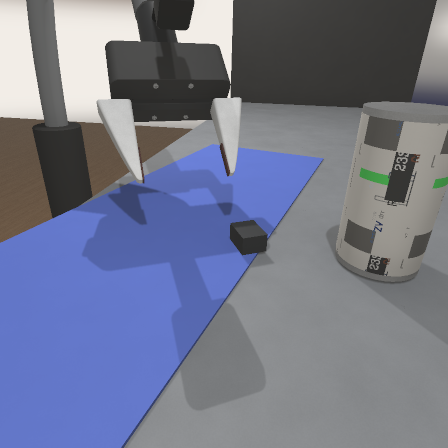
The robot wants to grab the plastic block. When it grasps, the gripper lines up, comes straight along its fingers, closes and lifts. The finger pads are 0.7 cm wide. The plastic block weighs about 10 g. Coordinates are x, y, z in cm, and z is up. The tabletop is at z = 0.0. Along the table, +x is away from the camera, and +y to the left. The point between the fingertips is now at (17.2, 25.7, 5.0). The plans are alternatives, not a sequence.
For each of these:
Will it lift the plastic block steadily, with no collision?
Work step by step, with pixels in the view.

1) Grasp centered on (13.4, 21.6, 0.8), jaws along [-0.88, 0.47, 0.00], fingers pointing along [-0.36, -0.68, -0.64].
Open fingertips: (209, 258) and (250, 221)
Their height above the table: 0.8 cm
Way in: clear.
The fingers overlap it by 1.1 cm from their tips.
They meet a corner or a slope.
That's too steep for friction to hold.
Answer: No.

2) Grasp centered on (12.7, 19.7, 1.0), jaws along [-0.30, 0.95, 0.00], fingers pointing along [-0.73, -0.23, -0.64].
Open fingertips: (210, 246) and (295, 234)
Their height above the table: 1.0 cm
Way in: clear.
The fingers overlap it by 1.4 cm from their tips.
Width at the pads: 2.2 cm
Once gripped, the pads press on it head-on.
Weight: about 10 g
Center of mass: (247, 236)
The pads can hold that.
Answer: Yes.

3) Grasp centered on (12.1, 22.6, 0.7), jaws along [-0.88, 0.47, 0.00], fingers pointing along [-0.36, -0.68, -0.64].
Open fingertips: (194, 269) and (239, 228)
Their height above the table: 0.7 cm
Way in: clear.
The fingers overlap it by 0.9 cm from their tips.
They only catch its edge, so the first finger pushes it aside.
Answer: No.

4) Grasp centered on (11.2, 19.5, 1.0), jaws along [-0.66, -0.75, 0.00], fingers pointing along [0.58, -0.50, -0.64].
Open fingertips: (222, 234) and (300, 267)
Their height above the table: 1.0 cm
Way in: clear.
The fingers overlap it by 0.7 cm from their tips.
They only catch its edge, so the first finger pushes it aside.
Answer: No.

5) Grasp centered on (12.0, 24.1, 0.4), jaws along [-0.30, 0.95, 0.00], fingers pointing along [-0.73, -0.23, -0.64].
Open fingertips: (156, 256) and (245, 243)
Their height above the table: 0.4 cm
Way in: a finger hits the plastic block at (243, 221).
Answer: No.

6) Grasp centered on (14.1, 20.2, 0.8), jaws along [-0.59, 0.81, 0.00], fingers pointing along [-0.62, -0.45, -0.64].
Open fingertips: (211, 246) and (278, 223)
Their height above the table: 0.8 cm
Way in: clear.
The fingers overlap it by 1.6 cm from their tips.
Width at the pads: 2.5 cm
Once gripped, the pads press on it about 5° from head-on.
Weight: about 10 g
Center of mass: (247, 236)
The pads can hold that.
Answer: Yes.

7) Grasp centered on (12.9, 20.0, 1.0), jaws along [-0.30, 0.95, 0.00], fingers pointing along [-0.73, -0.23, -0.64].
Open fingertips: (206, 245) and (291, 233)
Their height above the table: 1.0 cm
Way in: clear.
The fingers overlap it by 1.4 cm from their tips.
Width at the pads: 2.2 cm
Once gripped, the pads press on it head-on.
Weight: about 10 g
Center of mass: (247, 236)
The pads can hold that.
Answer: Yes.

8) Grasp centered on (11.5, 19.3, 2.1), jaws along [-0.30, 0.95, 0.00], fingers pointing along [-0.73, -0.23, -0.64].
Open fingertips: (214, 242) and (303, 230)
Their height above the table: 2.1 cm
Way in: clear.
Between the pads: nothing. They close 0.5 cm to the side of it.
Answer: No.
